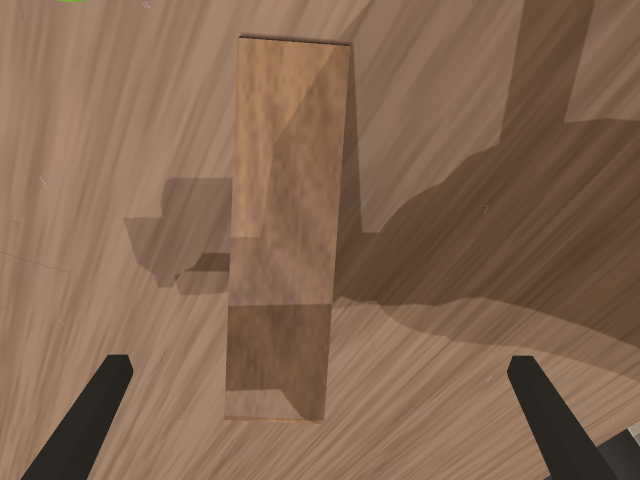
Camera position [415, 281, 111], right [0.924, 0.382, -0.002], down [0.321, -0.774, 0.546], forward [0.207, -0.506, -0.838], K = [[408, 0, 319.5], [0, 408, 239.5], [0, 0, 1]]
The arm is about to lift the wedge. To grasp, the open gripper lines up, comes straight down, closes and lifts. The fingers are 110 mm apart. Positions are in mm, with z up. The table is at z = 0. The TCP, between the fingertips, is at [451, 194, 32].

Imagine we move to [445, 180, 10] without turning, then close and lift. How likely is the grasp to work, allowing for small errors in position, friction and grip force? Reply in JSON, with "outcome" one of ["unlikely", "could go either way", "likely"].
{"outcome": "could go either way"}
